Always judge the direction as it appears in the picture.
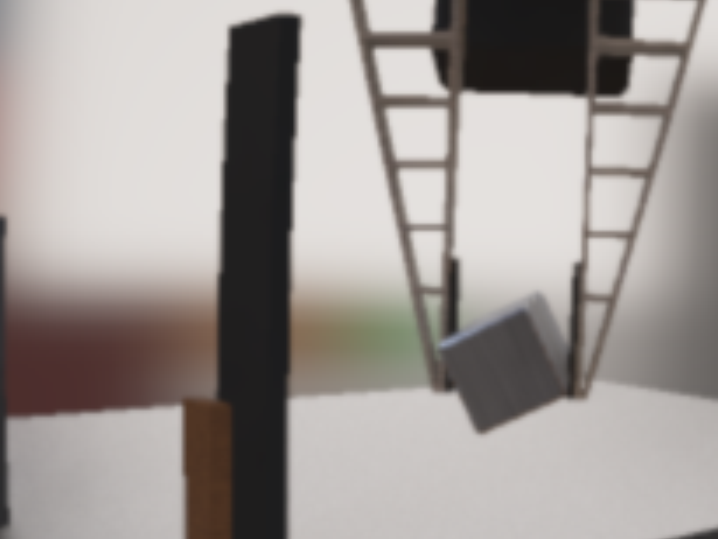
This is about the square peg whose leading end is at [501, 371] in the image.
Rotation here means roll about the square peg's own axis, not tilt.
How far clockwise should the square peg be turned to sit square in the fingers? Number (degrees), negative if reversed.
+27
